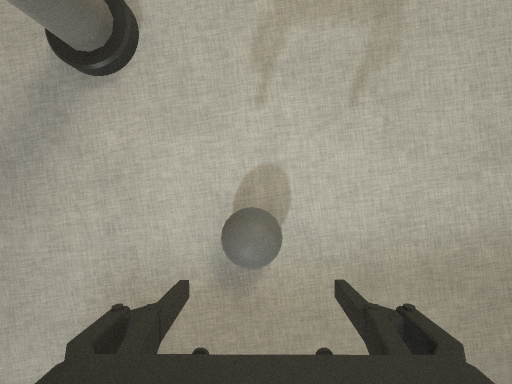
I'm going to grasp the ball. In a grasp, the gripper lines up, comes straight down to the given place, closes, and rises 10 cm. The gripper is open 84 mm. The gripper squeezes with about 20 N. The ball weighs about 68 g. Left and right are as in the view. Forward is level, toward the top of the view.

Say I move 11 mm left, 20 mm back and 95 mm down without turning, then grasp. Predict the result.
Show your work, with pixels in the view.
Open fingertips: (206, 268) and (293, 268)
Their height above the table: 39 mm
Way in: clear.
The fingers overlap it by 11 mm from their tips.
They meet a corner or a slope.
That's too steep for friction to hold.
Answer: It slips out as the fingers close.

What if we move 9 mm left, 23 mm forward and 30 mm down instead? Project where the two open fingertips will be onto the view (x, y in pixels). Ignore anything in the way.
(188, 238) and (309, 238)

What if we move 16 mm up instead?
(180, 301) and (343, 301)

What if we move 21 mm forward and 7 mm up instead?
(185, 256) and (338, 255)

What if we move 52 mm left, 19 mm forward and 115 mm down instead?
(170, 224) and (251, 223)
